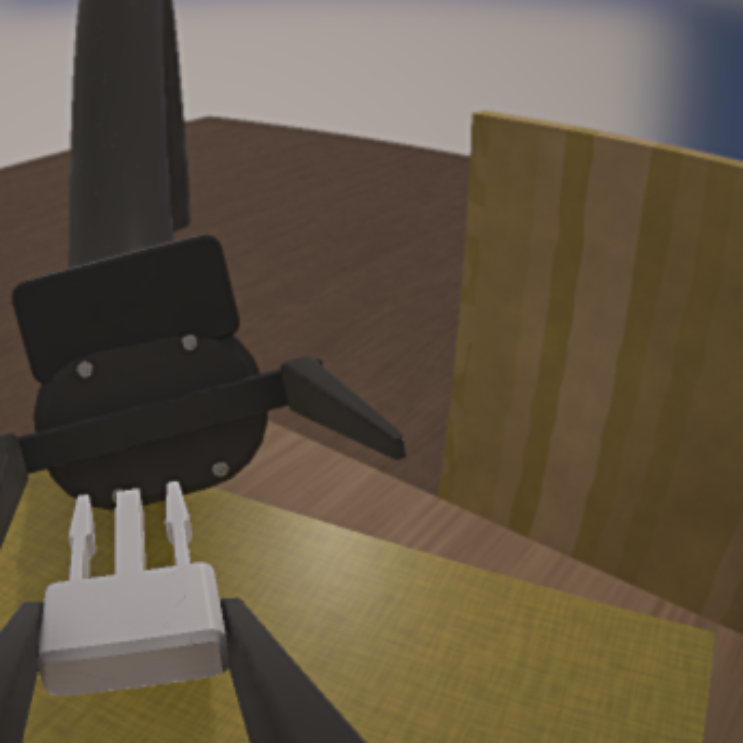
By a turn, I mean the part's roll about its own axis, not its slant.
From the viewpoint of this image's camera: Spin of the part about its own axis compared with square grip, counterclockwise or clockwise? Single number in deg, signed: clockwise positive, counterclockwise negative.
-9
